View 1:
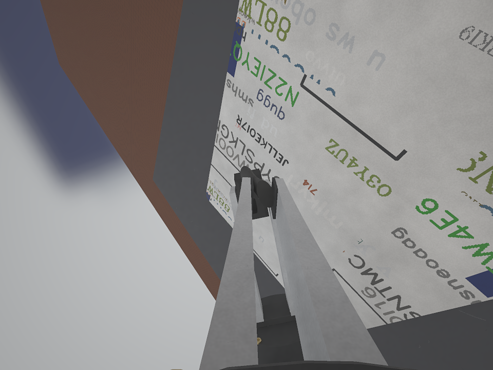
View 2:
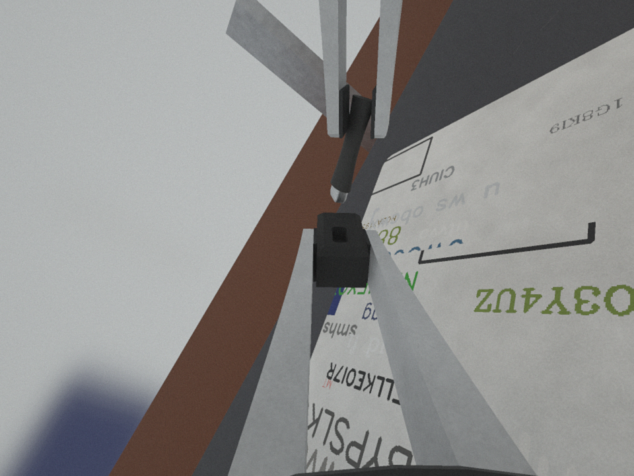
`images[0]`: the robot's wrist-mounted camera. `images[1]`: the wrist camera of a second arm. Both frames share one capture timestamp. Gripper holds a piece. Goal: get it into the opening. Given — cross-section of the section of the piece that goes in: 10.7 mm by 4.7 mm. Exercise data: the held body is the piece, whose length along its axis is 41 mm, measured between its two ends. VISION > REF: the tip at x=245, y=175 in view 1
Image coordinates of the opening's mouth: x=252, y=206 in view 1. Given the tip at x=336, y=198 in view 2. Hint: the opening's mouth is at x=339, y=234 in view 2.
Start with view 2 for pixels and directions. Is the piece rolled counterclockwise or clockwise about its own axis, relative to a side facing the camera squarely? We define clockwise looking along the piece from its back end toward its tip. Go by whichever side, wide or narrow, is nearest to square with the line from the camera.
counterclockwise

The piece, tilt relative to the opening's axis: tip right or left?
left

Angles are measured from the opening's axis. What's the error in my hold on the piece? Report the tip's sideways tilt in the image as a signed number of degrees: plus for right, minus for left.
-11.5°

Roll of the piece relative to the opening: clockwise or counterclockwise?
counterclockwise

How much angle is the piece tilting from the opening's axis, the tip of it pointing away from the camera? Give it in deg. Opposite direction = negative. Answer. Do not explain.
-3.2

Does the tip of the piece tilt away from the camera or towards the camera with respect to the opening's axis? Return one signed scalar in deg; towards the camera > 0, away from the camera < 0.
+3.2

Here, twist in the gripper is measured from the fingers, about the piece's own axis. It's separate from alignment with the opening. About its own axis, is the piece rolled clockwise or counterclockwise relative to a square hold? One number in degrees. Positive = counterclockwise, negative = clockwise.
+25.2

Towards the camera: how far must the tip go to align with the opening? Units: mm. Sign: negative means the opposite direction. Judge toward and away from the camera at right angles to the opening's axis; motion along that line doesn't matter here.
+24.3

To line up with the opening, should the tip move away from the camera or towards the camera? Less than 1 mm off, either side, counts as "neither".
towards
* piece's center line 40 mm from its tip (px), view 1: x=265, y=193
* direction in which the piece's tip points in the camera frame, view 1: [-0.24, -0.26, 0.93]
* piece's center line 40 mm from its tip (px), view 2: x=363, y=101
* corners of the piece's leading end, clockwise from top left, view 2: x=330, y=194, x=338, y=195, x=343, y=203, x=335, y=202
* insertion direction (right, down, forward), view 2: [-0.02, 0.86, 0.50]
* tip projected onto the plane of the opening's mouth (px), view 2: x=336, y=206
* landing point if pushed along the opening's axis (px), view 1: x=245, y=173

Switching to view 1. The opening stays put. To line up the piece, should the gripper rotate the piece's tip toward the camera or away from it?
Rotate the tip 2.8° toward the camera.
